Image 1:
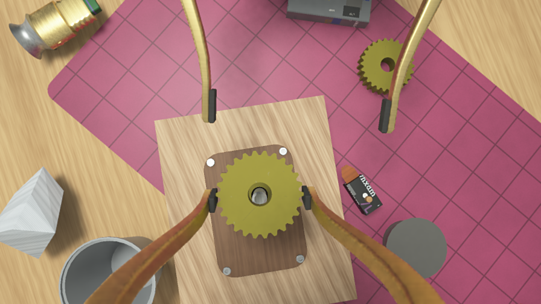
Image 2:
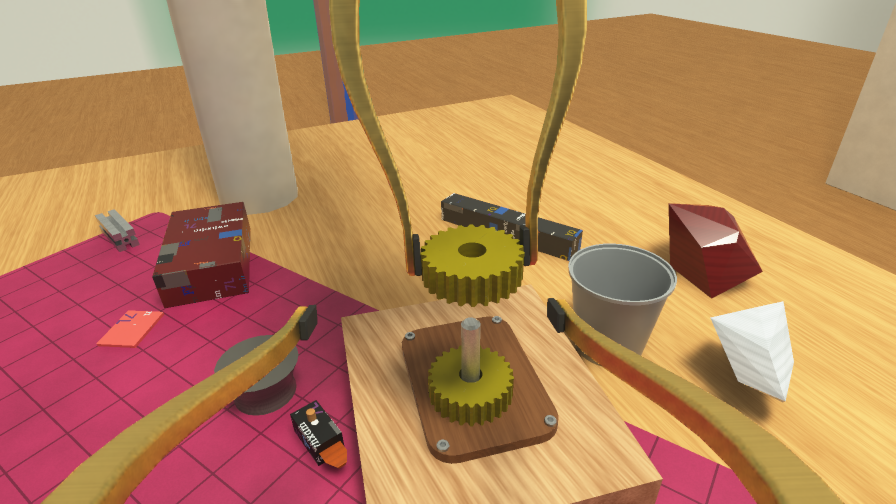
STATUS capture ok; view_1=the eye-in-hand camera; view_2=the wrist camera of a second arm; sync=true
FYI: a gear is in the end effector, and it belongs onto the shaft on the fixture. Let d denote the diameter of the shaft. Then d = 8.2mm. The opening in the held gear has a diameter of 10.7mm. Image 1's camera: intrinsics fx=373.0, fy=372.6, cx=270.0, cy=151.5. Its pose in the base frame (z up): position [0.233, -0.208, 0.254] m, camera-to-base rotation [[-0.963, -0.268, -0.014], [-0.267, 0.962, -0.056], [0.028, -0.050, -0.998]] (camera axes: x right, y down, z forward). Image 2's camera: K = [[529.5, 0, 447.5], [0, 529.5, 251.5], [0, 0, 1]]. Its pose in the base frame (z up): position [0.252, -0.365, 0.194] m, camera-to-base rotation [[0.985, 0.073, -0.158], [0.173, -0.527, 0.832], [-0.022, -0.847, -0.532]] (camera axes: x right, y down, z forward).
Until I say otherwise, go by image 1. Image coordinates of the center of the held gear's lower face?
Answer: [259, 192]
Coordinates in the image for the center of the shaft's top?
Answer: [259, 199]
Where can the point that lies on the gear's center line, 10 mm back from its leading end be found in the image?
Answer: [259, 194]
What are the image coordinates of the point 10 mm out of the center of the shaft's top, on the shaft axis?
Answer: [259, 200]
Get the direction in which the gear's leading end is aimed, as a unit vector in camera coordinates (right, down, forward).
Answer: [-0.03, 0.05, 1.00]
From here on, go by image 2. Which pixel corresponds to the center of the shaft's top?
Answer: [470, 321]
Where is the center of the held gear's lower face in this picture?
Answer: [472, 276]
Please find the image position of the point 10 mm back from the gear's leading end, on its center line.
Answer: [472, 254]
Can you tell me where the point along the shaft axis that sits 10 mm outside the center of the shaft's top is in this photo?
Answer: [470, 302]
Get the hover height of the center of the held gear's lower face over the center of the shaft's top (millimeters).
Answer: 26.8 mm
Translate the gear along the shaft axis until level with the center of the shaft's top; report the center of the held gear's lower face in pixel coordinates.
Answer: [472, 329]
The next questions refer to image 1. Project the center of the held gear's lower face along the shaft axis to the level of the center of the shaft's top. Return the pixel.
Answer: [259, 189]
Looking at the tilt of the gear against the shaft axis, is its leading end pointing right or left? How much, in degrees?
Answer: 0°
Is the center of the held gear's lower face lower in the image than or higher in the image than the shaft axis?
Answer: Higher
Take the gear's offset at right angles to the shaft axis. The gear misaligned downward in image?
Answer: No
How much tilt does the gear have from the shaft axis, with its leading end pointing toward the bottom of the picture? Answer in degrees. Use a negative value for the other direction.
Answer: 0
